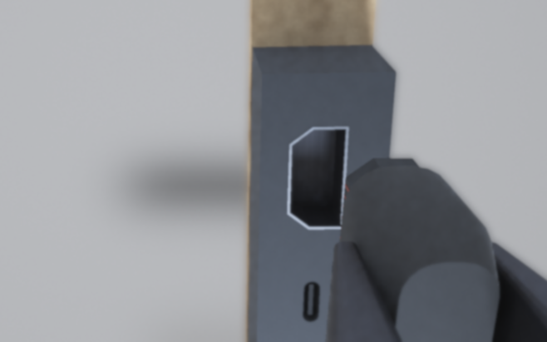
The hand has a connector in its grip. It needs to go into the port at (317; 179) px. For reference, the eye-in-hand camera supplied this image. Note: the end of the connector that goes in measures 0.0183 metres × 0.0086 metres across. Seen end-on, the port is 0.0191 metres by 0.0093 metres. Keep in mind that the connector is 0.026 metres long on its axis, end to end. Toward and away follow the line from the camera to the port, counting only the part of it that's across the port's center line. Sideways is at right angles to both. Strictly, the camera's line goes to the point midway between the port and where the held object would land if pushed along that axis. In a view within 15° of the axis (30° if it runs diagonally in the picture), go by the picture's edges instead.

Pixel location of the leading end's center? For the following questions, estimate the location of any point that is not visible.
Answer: (372, 220)
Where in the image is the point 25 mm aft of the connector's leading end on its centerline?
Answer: (440, 335)
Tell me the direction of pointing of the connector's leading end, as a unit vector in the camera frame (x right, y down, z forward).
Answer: [-0.01, -0.33, 0.94]
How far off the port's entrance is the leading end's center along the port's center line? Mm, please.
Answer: 33.0 mm
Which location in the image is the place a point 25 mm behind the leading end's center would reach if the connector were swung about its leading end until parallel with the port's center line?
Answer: (430, 335)
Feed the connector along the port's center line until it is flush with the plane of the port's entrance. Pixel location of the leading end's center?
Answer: (327, 129)
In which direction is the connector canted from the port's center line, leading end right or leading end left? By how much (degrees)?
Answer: left, 2°
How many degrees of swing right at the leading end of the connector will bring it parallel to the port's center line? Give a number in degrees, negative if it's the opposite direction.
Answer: 2
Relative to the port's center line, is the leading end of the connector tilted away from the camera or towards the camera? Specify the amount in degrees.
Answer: towards, 1°
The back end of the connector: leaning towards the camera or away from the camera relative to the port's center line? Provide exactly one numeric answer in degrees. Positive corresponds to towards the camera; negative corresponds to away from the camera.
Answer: -1
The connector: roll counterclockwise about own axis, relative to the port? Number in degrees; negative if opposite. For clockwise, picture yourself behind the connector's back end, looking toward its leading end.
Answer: -2
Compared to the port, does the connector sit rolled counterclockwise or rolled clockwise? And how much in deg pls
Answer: clockwise, 2°
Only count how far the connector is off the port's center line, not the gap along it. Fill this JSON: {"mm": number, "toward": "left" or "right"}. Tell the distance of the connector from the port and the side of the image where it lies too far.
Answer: {"mm": 5.1, "toward": "right"}
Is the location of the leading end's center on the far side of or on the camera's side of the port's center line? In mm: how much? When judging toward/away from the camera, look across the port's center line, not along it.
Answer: camera's side, 8.1 mm
